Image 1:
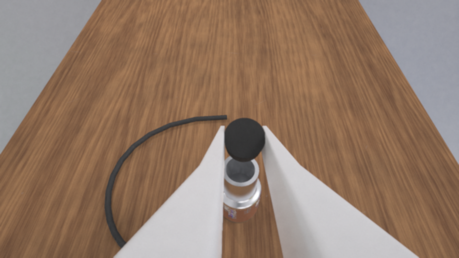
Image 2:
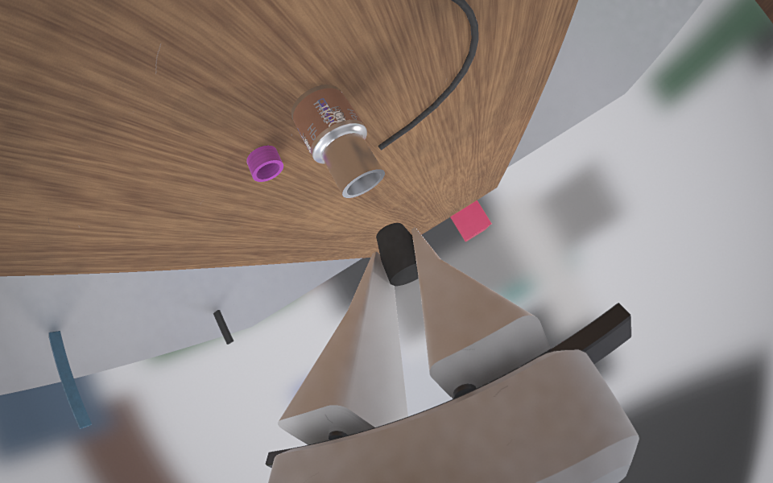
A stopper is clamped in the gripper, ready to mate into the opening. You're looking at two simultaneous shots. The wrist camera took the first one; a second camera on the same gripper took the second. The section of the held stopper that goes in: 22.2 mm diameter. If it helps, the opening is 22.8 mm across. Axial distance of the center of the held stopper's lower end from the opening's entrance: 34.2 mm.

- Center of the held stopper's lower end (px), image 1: x=242, y=149
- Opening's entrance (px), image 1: x=240, y=169
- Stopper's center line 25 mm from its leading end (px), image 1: x=244, y=138
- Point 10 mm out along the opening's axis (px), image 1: x=240, y=162
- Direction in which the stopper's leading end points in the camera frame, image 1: [0.01, 0.32, 0.95]
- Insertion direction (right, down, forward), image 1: [0.00, 0.61, 0.79]
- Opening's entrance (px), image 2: x=363, y=184
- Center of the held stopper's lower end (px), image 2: x=390, y=232
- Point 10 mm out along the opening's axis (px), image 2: x=371, y=197
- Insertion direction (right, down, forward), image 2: [-0.49, -0.85, 0.16]
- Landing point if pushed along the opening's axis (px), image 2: x=361, y=182
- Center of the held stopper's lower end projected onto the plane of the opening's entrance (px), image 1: x=240, y=174
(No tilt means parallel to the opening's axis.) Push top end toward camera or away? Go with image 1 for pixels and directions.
away
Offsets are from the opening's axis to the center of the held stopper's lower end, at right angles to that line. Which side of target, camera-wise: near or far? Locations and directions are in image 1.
Near.
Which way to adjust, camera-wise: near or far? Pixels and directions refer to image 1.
Far.
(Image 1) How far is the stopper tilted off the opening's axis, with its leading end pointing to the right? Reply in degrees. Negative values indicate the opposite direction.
-1
